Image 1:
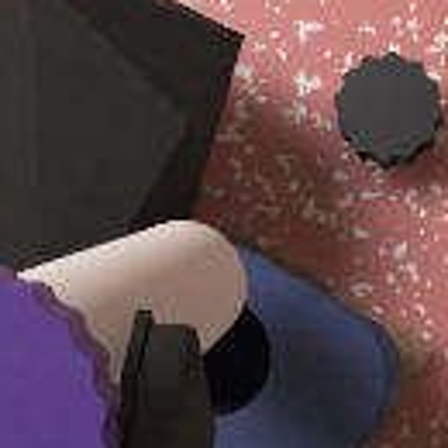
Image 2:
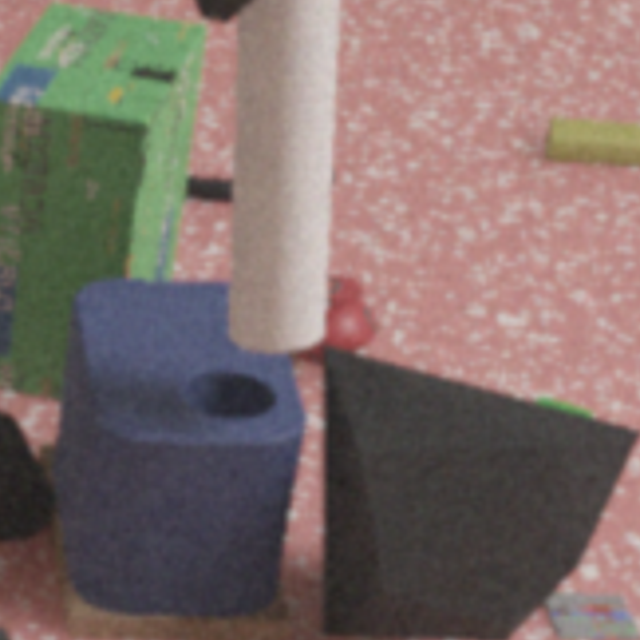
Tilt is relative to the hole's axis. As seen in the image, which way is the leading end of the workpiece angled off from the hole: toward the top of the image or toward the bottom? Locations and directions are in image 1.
top

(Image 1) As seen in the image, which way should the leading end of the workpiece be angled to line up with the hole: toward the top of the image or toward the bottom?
bottom

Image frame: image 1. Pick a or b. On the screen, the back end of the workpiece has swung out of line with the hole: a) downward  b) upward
a

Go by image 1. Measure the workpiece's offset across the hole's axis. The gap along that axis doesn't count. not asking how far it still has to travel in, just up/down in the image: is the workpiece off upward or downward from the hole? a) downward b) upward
b

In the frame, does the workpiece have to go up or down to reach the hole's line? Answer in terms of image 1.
It has to go down in the frame.

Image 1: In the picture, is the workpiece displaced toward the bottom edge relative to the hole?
No
